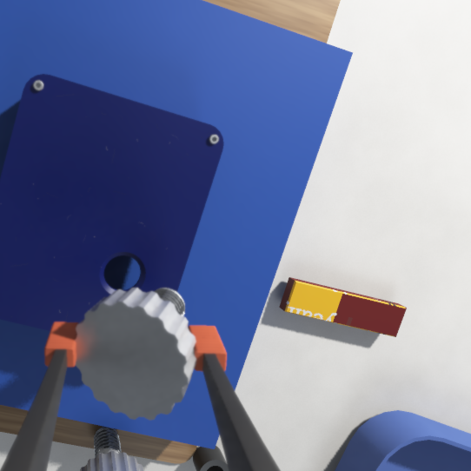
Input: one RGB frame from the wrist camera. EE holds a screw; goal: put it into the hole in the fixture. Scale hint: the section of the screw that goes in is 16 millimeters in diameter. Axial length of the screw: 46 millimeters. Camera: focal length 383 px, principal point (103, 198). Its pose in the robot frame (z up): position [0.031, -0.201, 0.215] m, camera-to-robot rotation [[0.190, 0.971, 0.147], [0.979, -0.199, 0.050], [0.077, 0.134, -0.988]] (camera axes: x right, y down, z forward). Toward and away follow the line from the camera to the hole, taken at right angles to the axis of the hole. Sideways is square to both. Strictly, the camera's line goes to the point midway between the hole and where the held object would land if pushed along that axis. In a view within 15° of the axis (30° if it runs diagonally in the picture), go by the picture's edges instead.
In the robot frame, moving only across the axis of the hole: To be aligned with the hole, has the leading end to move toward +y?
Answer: No
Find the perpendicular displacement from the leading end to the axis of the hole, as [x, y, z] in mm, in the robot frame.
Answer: [-12.7, -15.0, 0.0]
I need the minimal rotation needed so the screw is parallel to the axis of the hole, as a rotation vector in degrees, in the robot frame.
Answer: [-29, 5, 0]
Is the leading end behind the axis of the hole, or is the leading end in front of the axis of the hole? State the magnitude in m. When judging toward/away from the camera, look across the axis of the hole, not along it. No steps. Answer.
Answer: Behind, 0.016 m
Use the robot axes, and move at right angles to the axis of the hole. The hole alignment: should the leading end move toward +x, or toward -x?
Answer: -x
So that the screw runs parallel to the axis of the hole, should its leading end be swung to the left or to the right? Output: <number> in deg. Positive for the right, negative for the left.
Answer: -27
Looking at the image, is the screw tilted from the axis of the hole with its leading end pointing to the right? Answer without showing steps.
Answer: Yes
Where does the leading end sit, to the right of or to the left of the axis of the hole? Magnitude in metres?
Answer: Right, 0.011 m
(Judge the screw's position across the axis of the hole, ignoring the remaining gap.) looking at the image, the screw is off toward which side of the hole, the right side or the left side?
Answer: the right side
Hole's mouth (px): (122, 274)
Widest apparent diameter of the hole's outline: 37 px
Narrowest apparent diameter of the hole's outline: 36 px
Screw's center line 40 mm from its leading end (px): (133, 352)
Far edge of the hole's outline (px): (130, 290)
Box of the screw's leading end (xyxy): [150, 288, 184, 321]
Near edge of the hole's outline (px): (114, 258)
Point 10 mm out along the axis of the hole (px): (125, 282)
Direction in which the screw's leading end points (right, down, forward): [0.43, -0.13, 0.90]
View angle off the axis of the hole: 20 degrees
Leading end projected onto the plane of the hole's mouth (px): (160, 294)
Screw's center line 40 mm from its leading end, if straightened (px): (198, 357)
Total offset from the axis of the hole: 0.020 m
